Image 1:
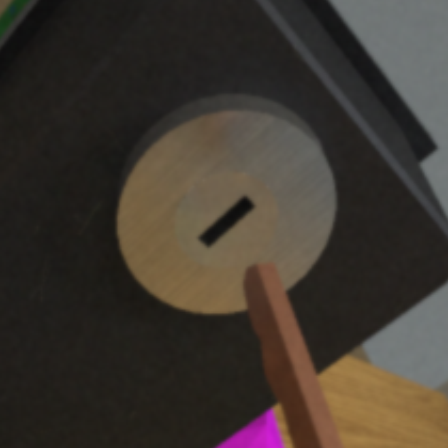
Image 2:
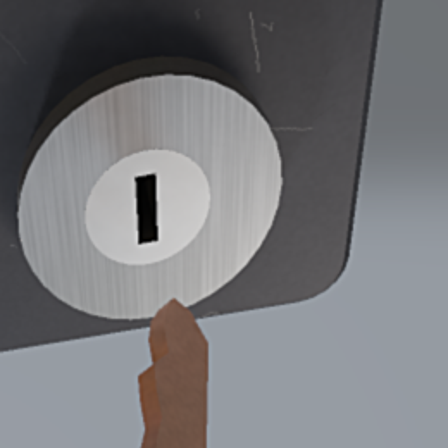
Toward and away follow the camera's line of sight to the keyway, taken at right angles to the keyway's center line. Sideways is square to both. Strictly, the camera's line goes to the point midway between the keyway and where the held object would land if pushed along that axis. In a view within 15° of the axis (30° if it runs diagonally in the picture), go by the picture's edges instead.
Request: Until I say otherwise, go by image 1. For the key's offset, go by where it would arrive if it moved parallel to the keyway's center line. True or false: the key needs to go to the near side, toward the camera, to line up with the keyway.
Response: False

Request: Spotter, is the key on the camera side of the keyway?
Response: Yes

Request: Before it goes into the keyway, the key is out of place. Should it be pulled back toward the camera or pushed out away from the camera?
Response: Pushed out

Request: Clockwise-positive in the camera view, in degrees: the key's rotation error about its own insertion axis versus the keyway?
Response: -41.5°

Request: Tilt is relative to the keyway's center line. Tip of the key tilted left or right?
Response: Left

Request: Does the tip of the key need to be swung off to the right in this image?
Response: Yes.

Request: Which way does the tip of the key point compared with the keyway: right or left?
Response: Left

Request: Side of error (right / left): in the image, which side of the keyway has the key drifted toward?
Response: Right

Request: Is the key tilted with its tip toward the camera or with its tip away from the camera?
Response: It's tilted 8.1° with its tip toward the camera.

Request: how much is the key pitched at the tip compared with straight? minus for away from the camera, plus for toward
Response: +8.1°

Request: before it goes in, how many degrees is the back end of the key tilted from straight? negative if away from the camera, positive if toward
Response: -8.1°
